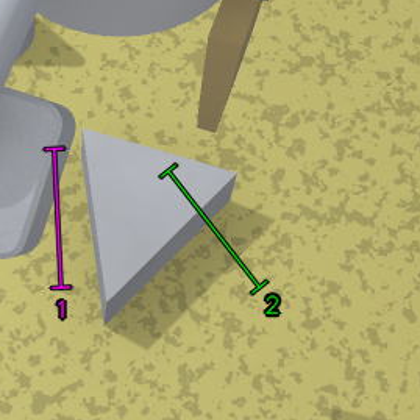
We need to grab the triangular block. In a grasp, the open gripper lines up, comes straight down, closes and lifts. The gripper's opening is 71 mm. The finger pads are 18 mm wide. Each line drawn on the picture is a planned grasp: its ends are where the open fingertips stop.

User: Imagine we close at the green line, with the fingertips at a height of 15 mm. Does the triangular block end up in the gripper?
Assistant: No.
